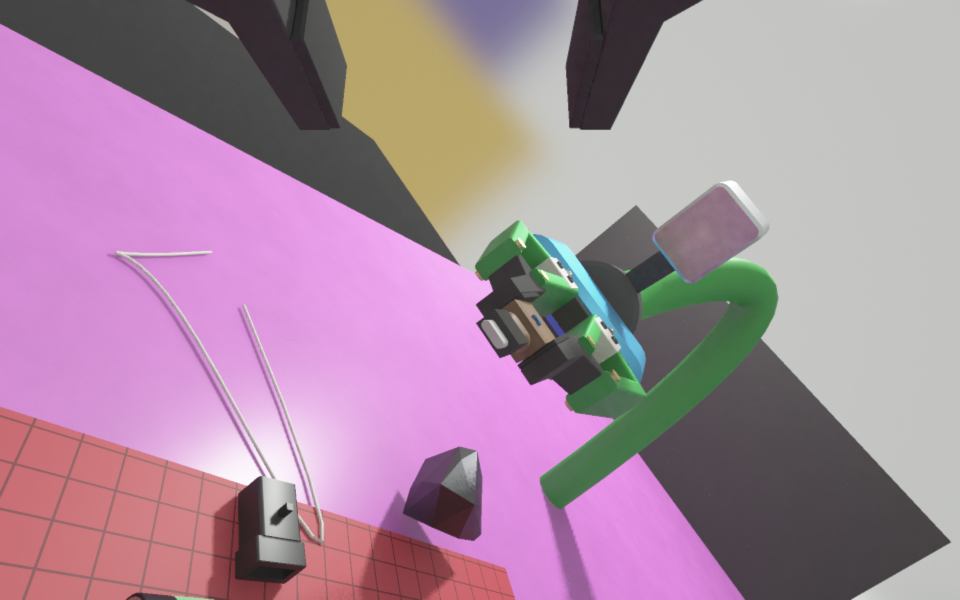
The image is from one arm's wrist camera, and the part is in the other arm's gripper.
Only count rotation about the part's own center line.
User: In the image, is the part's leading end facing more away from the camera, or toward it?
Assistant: toward

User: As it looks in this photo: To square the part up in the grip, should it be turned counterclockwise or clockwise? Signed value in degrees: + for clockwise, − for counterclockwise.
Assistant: 0
